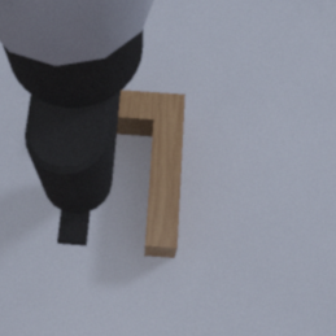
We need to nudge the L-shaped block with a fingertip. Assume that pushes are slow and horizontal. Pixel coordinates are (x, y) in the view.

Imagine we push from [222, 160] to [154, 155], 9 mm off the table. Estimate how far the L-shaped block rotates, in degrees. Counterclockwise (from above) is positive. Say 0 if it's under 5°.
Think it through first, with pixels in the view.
In the view, it goes mostly left.
The center of mass is at [147, 152].
The push's line passes through the center of mass.
Pushing left, through the center of mass, slides it with almost no turn.
Answer: 0
